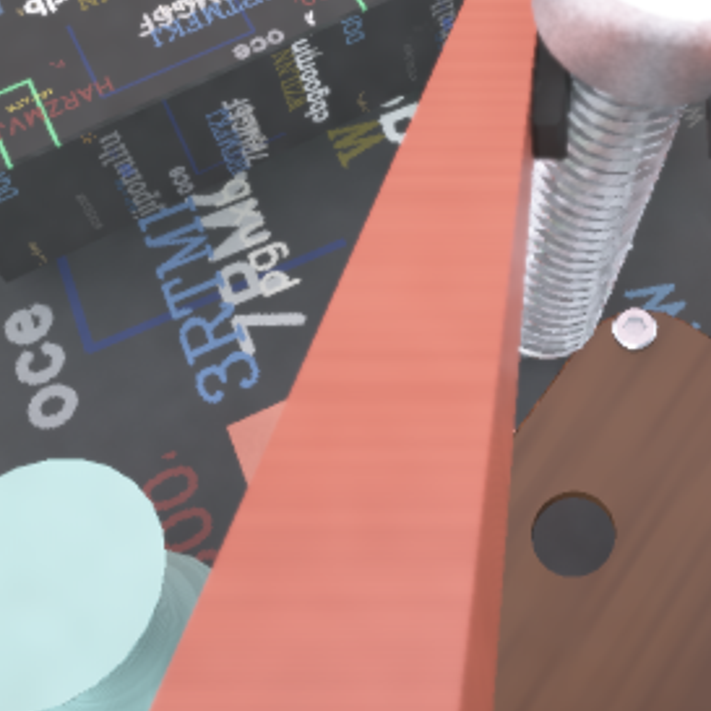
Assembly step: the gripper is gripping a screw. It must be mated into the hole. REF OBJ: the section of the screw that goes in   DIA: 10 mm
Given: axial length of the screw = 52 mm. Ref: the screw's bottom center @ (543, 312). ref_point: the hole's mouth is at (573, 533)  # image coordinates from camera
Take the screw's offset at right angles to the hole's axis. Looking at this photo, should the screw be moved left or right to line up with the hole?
It should be moved right.

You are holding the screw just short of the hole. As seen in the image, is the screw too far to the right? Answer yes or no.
No

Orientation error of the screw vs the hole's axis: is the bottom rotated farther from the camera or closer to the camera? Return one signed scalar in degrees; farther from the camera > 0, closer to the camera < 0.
-3

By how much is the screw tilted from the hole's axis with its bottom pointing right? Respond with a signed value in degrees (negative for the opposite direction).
-10

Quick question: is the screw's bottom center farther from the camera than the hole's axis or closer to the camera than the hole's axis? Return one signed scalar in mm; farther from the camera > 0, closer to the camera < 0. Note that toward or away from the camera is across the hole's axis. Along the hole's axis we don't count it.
3.2

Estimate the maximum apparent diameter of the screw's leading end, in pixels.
104

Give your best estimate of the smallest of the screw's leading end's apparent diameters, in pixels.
92

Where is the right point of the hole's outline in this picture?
(615, 531)

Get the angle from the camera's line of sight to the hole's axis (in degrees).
15

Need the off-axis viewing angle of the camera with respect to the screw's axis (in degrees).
29

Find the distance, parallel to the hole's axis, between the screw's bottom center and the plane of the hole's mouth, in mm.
60.6 mm

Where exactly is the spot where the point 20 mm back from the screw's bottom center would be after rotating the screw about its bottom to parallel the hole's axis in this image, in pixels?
(539, 206)

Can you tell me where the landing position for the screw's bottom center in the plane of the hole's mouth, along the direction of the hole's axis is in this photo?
(552, 509)
